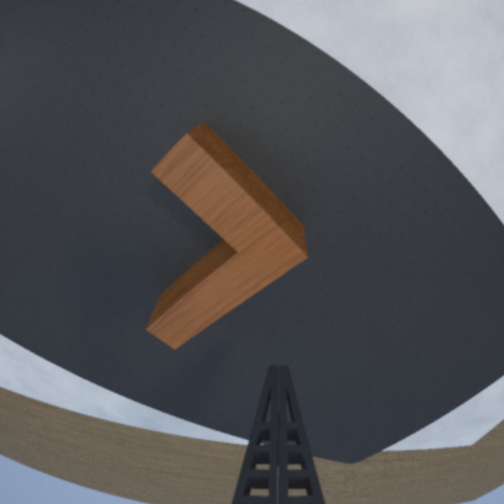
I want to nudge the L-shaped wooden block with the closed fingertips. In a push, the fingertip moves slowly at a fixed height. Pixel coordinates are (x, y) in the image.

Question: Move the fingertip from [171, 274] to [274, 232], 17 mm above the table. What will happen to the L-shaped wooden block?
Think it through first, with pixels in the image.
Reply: In the image, it goes mostly right.
The center of mass is at [219, 249]. Projected to the push's height, it's at [218, 253].
The push's line passes through the center of mass.
Pushing right, through the center of mass, slides it with almost no turn.
Answer: It slides along with almost no turn.
